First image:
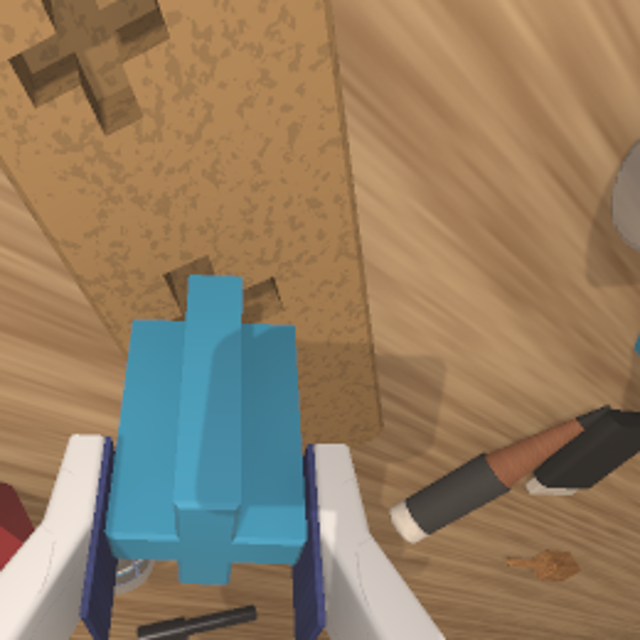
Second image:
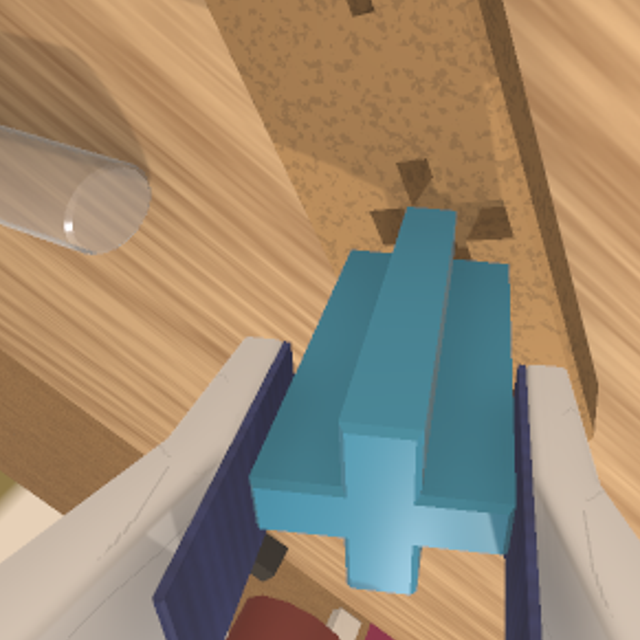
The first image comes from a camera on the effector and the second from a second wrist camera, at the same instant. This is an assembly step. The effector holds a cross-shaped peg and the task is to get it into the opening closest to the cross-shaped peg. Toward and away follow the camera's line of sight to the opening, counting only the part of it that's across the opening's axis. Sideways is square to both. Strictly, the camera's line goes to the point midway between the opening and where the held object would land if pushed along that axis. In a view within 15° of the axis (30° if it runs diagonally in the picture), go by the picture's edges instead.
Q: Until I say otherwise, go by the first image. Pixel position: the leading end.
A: (213, 336)

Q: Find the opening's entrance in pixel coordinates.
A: (210, 323)

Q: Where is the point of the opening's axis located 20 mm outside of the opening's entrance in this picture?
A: (229, 383)

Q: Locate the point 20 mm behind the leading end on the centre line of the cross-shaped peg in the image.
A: (210, 412)

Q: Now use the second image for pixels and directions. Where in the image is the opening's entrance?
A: (439, 224)

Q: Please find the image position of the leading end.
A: (429, 273)

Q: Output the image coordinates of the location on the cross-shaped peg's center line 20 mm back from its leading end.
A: (415, 343)

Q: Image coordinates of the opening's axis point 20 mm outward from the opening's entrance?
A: (404, 283)

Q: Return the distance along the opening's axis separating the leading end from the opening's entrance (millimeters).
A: 10.7

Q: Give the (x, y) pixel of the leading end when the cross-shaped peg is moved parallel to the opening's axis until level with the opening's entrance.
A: (445, 243)

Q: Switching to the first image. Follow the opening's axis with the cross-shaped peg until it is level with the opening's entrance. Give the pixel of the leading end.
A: (203, 305)

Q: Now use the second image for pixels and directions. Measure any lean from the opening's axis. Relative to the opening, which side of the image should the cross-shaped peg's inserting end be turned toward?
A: Right

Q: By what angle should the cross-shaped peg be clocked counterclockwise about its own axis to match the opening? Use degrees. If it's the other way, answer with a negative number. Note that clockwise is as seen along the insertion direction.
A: 19.8

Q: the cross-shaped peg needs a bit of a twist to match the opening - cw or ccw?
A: ccw

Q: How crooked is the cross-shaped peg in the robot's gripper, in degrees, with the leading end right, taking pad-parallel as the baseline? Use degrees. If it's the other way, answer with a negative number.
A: 0.0

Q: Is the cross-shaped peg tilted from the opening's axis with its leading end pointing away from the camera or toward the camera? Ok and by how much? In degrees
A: 9.8° away

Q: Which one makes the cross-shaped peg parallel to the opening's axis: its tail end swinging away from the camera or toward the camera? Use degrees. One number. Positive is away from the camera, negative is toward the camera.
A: 9.8

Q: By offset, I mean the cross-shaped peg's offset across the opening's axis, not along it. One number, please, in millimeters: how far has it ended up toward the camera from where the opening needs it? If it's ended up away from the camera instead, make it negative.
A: -4.1 mm

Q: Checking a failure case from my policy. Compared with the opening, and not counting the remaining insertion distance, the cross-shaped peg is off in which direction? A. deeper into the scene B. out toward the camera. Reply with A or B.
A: A

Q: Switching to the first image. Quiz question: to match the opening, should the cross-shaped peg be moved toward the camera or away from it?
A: Away from it

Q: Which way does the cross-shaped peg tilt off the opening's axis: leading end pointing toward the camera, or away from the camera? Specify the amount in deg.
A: 1.8° toward
